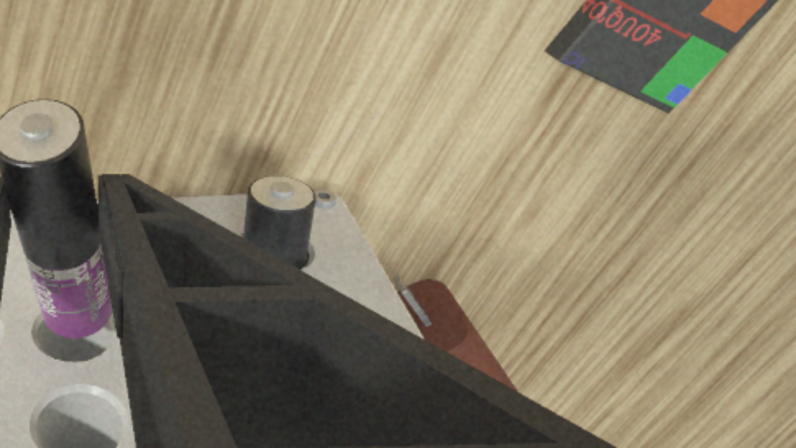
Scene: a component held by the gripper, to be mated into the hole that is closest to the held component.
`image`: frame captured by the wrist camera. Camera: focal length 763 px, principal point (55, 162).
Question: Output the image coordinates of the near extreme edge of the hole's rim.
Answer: (75, 358)

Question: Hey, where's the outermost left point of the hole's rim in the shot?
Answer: (36, 331)

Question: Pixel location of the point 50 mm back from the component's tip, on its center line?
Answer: (36, 129)

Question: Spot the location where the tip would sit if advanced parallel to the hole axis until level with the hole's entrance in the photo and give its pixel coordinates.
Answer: (78, 328)

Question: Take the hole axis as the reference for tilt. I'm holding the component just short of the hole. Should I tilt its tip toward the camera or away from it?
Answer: Toward the camera.

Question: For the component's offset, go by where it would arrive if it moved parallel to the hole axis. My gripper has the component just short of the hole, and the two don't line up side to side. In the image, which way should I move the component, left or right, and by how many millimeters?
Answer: Left, 0.8 mm

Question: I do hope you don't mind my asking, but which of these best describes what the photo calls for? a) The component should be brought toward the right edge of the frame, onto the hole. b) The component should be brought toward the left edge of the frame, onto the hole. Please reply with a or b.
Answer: b

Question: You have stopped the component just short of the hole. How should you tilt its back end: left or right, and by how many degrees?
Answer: Right, 6°

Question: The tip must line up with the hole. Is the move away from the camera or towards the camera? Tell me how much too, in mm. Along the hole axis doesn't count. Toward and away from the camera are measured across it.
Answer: towards, 0.3 mm

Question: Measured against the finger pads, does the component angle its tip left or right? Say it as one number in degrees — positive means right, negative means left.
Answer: 8
